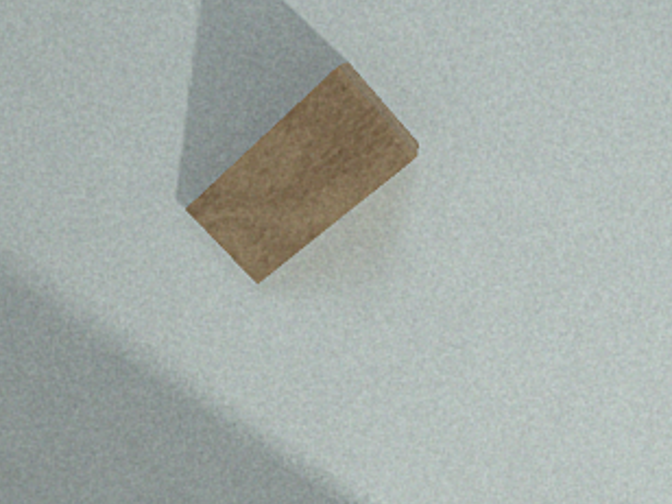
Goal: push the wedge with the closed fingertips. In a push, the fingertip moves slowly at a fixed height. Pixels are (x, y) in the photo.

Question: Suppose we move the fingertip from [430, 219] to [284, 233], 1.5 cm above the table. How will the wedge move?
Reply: It slides, and turns clockwise by about 15° (seen from above).
